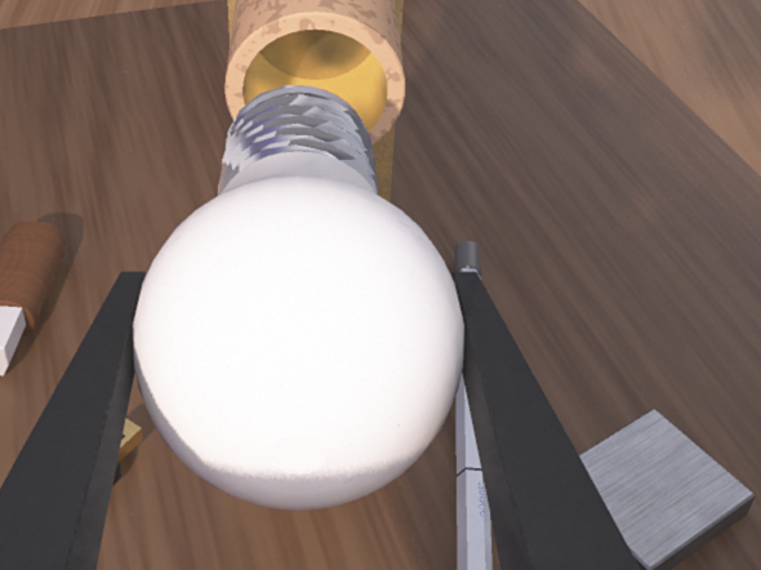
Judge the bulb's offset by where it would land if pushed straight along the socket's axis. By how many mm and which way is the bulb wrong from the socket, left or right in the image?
2.8 mm left
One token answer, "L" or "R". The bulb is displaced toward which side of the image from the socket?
L
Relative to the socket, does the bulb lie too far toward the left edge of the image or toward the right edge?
It lies too far toward the left edge.
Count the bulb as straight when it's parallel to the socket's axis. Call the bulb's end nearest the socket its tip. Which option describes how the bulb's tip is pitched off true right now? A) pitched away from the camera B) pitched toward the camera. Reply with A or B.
A
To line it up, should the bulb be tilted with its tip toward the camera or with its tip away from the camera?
Tilt it 9° with its tip toward the camera.
